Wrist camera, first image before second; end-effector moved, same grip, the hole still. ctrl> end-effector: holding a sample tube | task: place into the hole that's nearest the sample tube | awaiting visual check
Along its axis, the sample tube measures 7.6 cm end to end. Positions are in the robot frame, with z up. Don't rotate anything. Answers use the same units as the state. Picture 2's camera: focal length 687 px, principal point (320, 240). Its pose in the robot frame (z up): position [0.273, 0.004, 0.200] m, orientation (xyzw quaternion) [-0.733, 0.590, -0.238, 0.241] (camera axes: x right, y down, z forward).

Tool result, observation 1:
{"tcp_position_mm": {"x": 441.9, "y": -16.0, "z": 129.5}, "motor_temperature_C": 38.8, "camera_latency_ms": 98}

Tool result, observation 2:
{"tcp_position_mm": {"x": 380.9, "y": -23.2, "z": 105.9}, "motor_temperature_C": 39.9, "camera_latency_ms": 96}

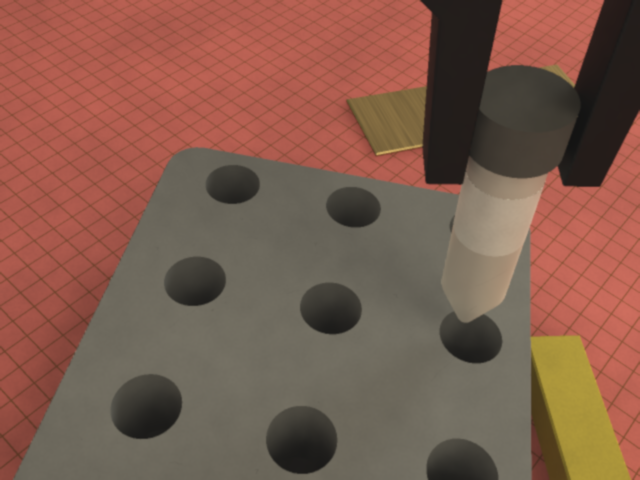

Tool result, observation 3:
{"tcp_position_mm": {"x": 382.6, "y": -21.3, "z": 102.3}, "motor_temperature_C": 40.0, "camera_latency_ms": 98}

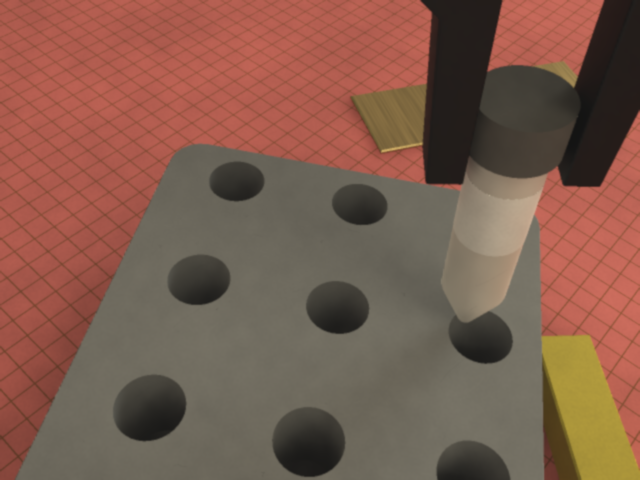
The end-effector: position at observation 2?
{"x": 380.9, "y": -23.2, "z": 105.9}

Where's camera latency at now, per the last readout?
98 ms

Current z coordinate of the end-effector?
102.3 mm

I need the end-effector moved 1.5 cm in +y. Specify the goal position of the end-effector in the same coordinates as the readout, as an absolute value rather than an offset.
{"x": 382.6, "y": -6.3, "z": 102.3}
